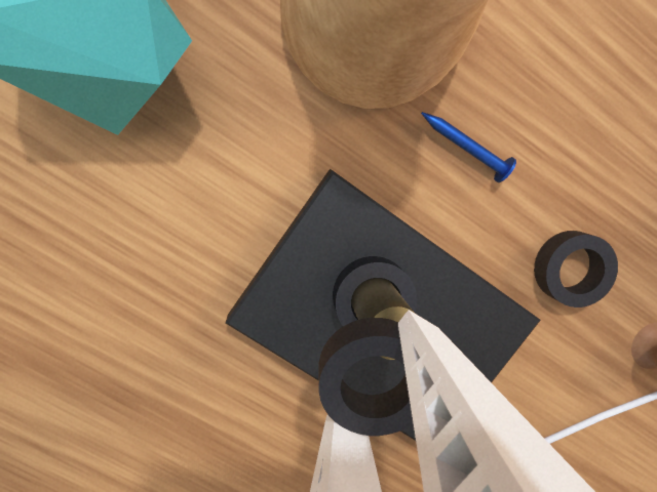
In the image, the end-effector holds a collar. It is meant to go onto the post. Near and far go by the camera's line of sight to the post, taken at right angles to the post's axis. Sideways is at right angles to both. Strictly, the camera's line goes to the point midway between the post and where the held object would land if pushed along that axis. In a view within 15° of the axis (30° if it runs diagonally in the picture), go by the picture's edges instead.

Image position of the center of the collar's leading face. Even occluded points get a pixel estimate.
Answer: (373, 365)

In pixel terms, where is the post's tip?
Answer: (395, 333)

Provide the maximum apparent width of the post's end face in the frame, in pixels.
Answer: 56

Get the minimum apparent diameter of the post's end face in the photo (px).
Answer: 52

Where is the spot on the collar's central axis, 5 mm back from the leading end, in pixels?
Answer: (375, 376)

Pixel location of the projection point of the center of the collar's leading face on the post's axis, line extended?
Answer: (406, 352)

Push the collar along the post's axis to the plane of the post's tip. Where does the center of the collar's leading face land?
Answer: (364, 345)

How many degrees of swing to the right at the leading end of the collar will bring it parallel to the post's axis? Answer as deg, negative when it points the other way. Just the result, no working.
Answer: -7

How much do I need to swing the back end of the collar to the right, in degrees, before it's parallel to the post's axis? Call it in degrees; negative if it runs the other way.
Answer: 7

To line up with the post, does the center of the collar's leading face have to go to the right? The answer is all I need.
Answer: yes

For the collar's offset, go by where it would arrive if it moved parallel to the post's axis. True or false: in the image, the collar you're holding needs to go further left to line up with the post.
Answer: False
